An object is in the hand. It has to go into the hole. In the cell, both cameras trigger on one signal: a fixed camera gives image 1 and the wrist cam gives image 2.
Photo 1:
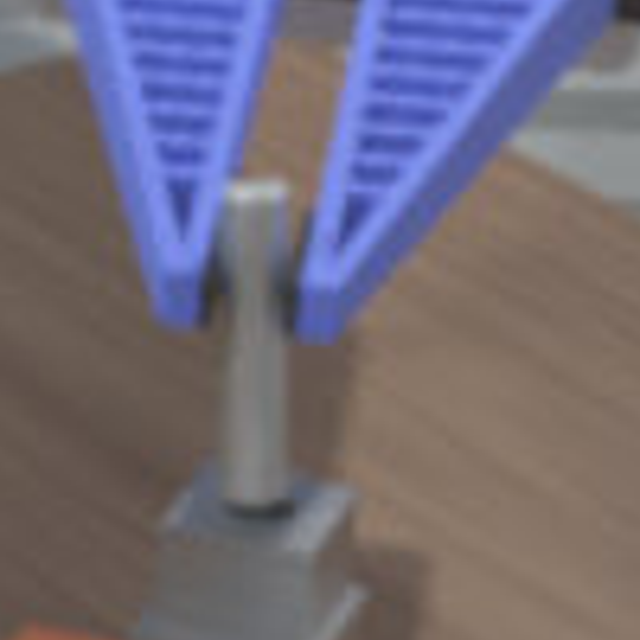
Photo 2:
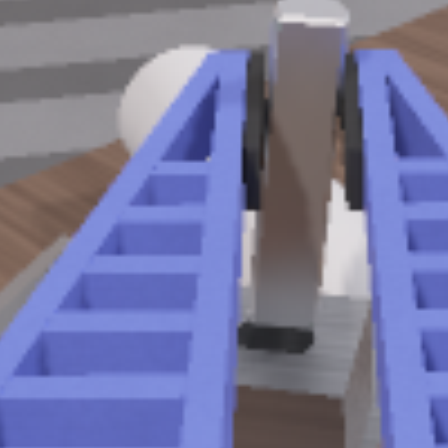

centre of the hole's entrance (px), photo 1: x=260, y=505
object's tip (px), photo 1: x=253, y=494
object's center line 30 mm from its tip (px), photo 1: x=254, y=264
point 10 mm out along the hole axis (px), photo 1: x=267, y=434
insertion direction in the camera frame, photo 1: [0.02, 0.87, 0.50]
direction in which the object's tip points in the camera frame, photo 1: [0.08, 0.92, 0.38]
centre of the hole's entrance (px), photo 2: x=274, y=336
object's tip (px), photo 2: x=282, y=316
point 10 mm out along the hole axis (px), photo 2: x=273, y=258
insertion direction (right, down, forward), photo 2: [0.02, 0.96, 0.28]
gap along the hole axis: 2 mm
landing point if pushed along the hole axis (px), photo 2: x=282, y=331
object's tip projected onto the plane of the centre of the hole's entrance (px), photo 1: x=252, y=508
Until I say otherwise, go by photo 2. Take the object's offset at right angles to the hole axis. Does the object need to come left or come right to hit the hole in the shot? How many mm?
Left, 1 mm
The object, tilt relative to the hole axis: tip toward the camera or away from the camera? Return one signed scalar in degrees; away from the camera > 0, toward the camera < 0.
6
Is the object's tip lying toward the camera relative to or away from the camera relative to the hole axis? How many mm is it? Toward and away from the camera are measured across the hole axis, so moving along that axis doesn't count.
away, 1 mm
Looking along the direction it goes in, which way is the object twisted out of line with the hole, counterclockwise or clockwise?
It's twisted 11° counterclockwise out of line.
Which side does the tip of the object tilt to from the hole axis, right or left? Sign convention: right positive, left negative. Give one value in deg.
-5
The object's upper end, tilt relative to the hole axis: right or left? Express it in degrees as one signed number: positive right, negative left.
5
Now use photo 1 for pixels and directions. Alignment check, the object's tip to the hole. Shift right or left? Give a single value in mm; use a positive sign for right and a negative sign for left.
1
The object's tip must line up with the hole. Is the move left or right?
right
